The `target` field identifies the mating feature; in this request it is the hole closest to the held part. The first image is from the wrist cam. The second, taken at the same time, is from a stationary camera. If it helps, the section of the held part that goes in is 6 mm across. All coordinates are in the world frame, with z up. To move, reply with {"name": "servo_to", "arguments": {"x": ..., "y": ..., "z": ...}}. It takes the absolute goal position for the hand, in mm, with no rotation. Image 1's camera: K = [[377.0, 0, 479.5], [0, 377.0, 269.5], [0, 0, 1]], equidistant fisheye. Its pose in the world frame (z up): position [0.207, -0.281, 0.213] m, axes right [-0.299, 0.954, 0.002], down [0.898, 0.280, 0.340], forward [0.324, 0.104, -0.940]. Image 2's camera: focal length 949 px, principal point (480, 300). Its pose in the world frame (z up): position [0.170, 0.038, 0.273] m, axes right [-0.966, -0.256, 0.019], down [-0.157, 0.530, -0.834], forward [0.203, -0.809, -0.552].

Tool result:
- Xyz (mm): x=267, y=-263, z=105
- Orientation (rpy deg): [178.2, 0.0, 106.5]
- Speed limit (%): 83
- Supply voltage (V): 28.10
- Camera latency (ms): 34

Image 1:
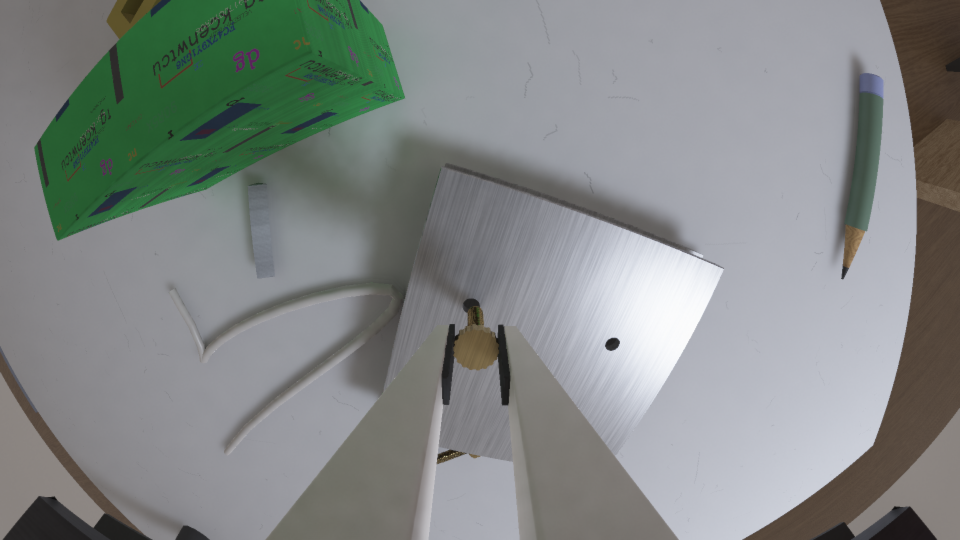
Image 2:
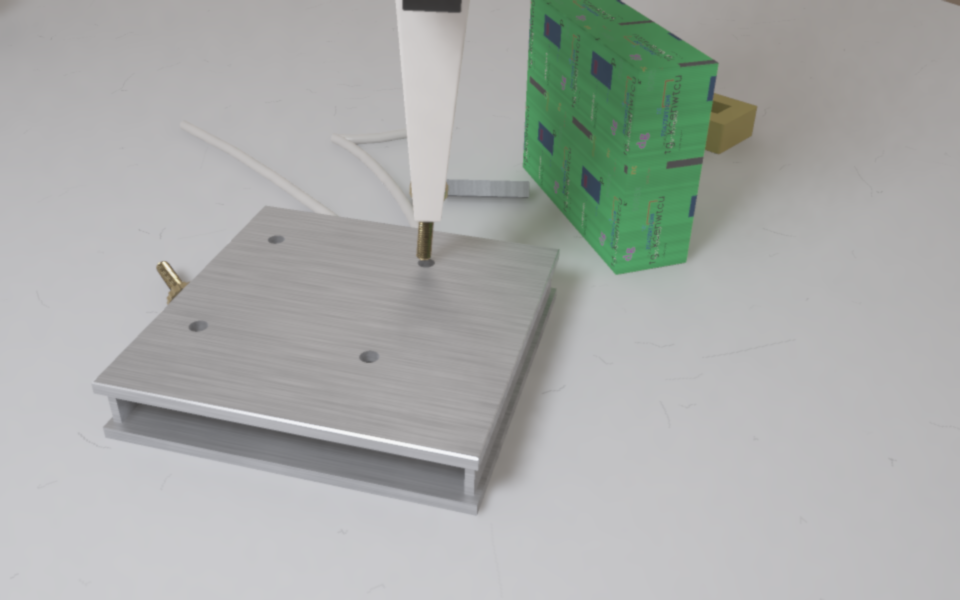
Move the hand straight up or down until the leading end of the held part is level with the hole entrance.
{"name": "servo_to", "arguments": {"x": 267, "y": -263, "z": 101}}

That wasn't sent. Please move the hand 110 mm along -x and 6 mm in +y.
{"name": "servo_to", "arguments": {"x": 157, "y": -257, "z": 105}}

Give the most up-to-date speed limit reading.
83%
